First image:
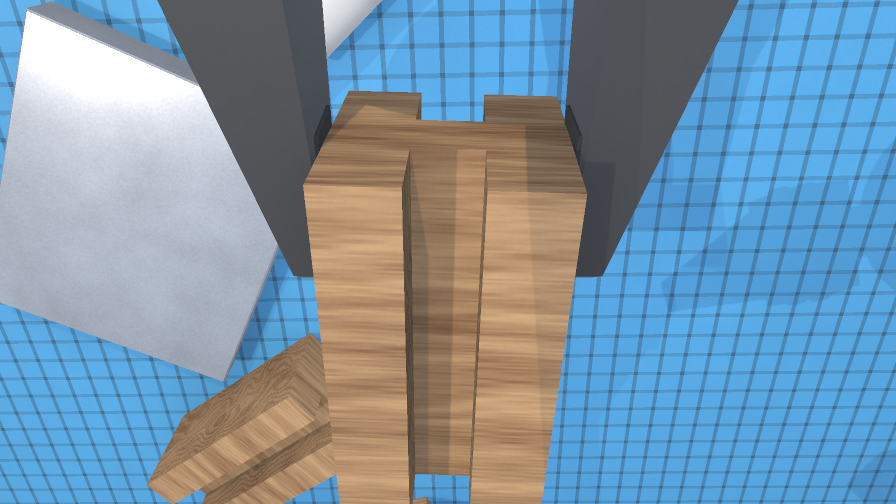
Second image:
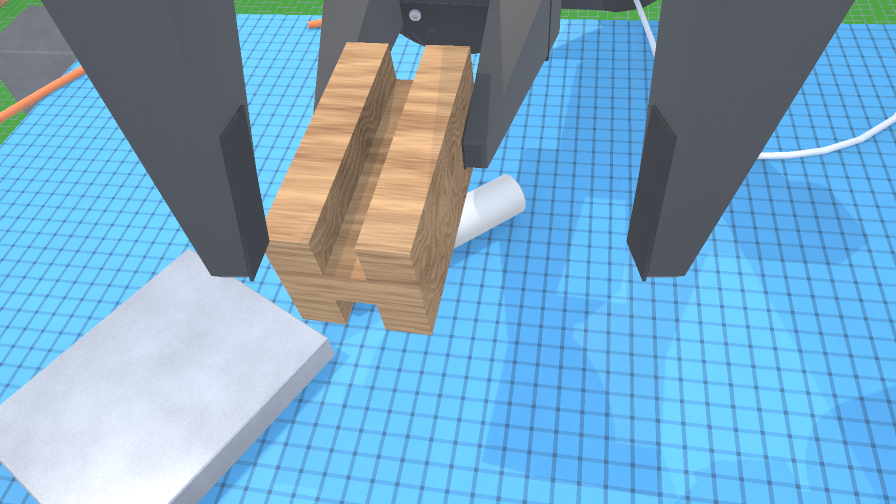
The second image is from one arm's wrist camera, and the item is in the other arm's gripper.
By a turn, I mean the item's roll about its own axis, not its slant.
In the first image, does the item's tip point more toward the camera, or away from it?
away
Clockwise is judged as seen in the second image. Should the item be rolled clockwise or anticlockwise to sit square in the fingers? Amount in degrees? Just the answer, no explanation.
2° clockwise
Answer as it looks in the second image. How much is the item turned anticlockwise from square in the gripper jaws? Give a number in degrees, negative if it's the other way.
+2
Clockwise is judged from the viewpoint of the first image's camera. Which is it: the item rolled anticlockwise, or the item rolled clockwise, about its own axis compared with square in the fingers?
clockwise
